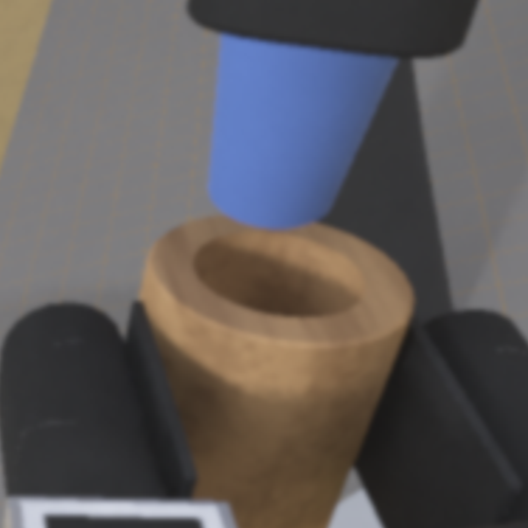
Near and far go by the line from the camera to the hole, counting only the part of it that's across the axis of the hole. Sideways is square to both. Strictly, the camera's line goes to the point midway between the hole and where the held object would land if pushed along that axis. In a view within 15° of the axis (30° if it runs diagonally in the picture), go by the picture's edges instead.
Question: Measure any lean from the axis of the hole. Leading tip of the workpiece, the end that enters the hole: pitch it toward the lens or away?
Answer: Toward the lens
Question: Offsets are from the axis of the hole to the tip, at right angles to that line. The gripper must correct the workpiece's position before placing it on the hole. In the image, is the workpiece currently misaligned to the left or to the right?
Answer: To the left
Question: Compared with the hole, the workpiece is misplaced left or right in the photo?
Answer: Left
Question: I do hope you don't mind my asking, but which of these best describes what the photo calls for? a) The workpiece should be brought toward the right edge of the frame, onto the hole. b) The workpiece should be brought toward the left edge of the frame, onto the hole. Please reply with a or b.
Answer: a
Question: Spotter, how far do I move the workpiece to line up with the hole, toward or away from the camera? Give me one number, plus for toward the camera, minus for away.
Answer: +7.9 mm
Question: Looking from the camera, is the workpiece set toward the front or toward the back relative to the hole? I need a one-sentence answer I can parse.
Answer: It is set toward the back.
